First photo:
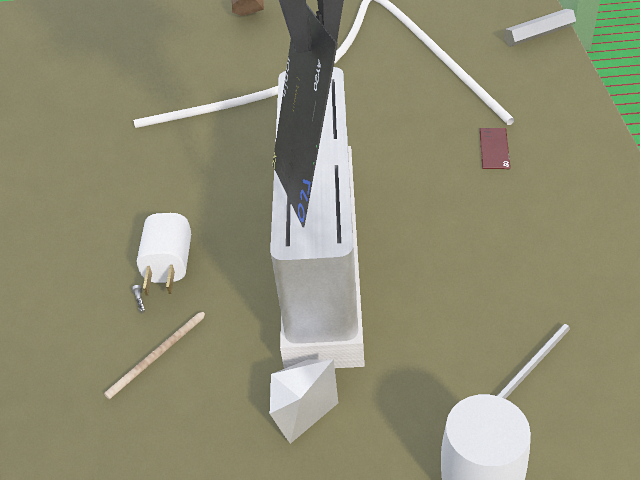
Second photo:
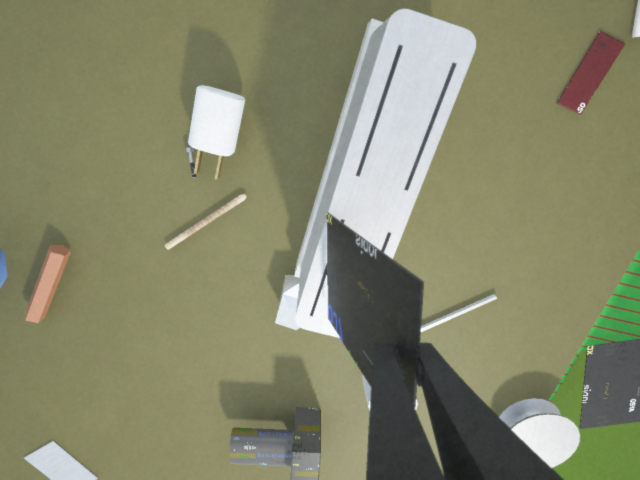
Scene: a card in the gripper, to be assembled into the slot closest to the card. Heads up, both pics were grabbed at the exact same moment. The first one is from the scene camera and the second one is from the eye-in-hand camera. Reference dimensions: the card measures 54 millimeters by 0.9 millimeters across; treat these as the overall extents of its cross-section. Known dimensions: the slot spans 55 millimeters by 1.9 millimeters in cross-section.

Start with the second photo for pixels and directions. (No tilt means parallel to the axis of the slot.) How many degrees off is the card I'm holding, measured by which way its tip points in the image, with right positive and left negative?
-16°

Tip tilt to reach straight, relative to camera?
5° toward the camera.

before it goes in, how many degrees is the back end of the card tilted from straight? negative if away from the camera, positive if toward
+5°

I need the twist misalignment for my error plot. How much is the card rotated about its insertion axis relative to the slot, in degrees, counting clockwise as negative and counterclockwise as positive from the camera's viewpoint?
16°

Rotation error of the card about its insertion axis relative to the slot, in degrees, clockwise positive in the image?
-16

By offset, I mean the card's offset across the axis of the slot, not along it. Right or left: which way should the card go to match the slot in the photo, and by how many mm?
Left, 0.8 mm

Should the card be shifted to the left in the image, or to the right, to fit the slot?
It should be shifted to the left.

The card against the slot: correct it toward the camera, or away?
away
